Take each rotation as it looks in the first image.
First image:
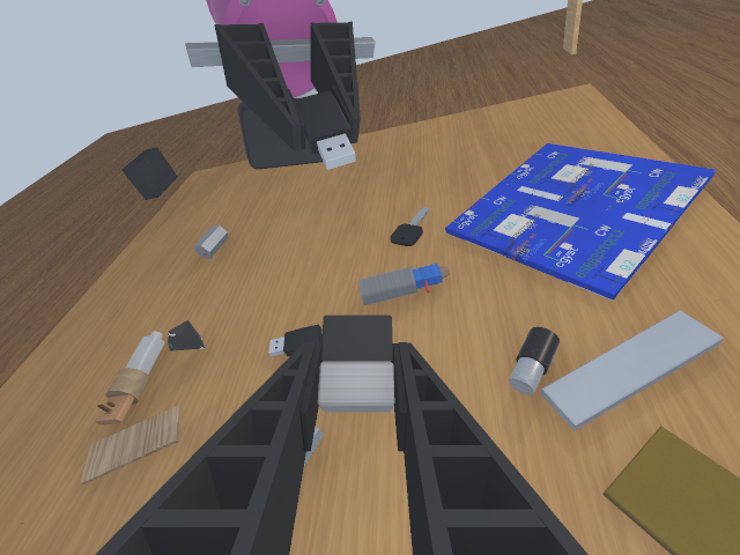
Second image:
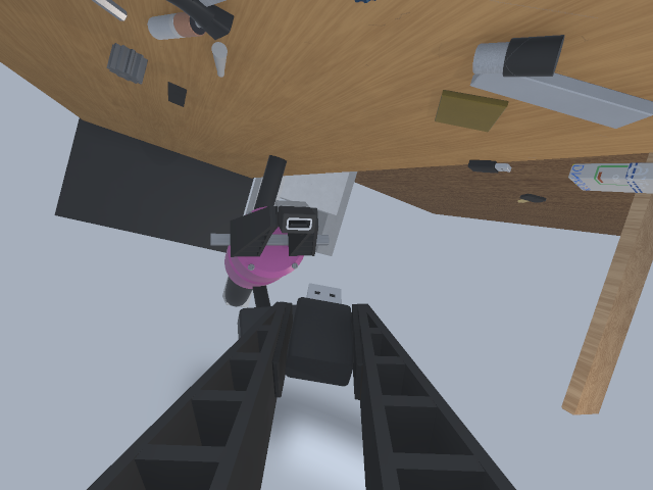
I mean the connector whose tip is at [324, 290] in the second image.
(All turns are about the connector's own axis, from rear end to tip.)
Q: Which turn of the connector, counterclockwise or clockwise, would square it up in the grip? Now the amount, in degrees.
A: Clockwise, 11°
